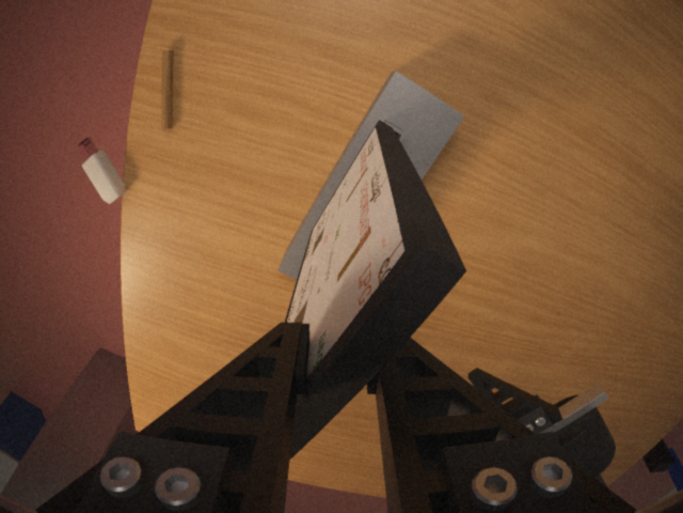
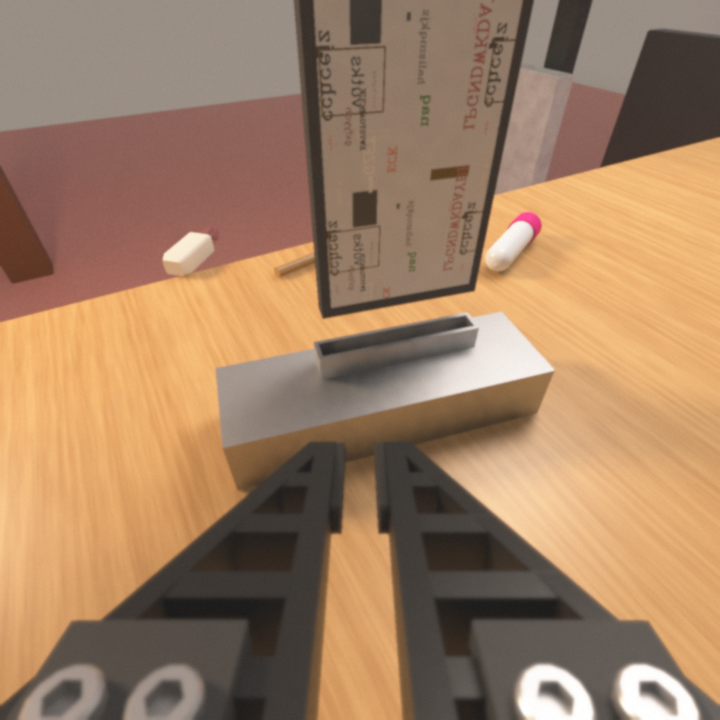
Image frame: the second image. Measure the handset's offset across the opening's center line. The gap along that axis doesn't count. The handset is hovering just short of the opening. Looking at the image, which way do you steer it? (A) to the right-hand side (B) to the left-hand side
A
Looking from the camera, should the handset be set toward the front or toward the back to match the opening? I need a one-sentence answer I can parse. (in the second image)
It should be set toward the front.
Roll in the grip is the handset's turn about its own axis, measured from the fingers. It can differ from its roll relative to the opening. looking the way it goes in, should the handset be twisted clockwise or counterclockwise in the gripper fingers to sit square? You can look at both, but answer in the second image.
counterclockwise
